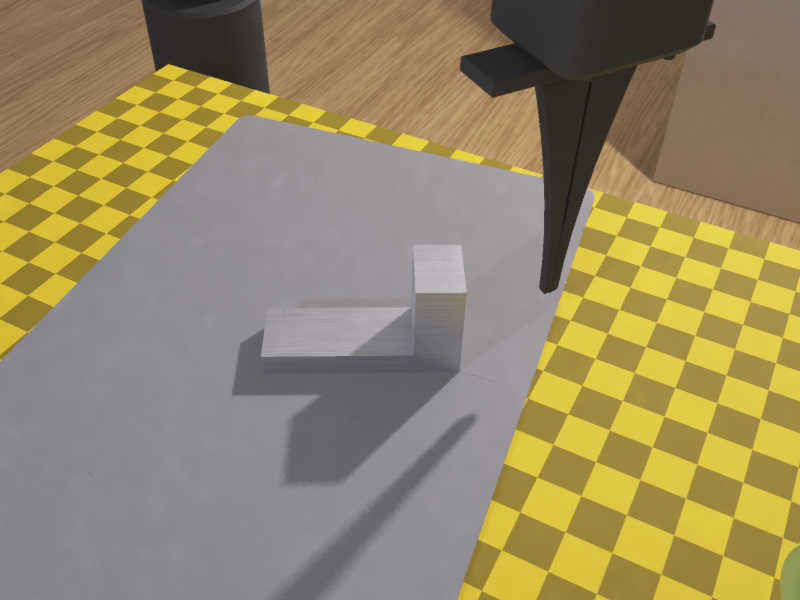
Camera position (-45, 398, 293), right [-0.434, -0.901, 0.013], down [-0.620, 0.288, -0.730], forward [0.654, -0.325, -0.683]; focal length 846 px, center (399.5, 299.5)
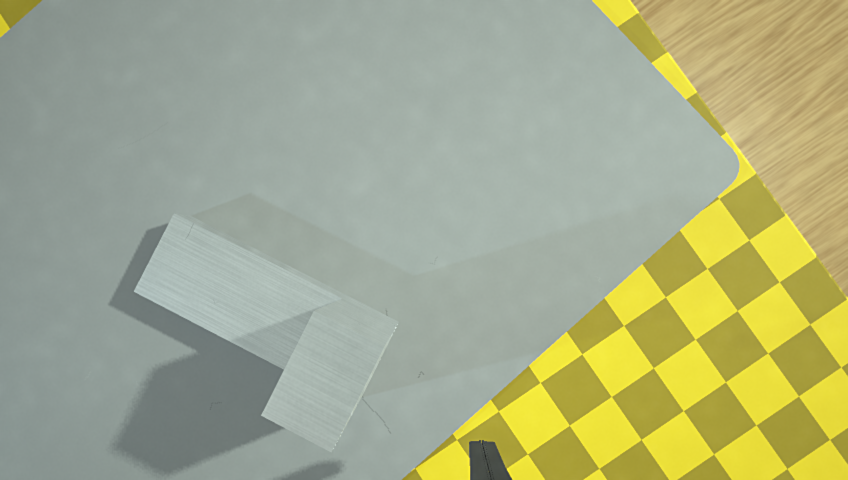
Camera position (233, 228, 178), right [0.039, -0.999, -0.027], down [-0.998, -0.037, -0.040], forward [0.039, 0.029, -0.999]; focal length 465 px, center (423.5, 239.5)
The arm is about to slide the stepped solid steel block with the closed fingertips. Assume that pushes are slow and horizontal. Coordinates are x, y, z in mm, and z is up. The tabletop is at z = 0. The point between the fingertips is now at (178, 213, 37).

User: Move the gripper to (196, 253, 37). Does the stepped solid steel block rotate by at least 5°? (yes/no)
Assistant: no
